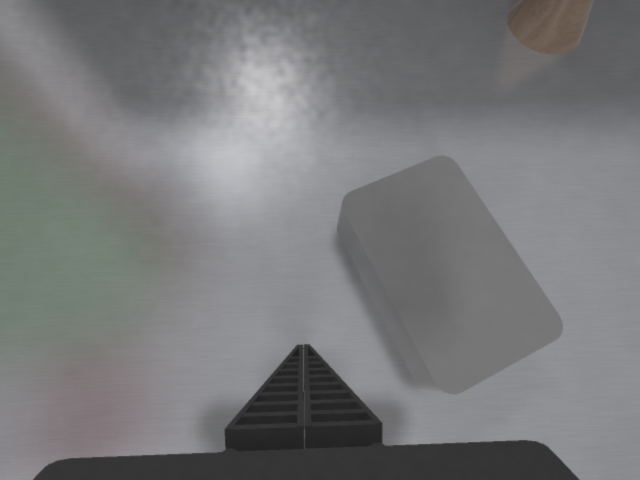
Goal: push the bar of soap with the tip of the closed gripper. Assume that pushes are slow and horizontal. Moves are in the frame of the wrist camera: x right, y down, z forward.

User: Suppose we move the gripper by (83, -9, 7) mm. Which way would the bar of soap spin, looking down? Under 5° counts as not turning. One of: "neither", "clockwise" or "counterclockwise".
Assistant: counterclockwise
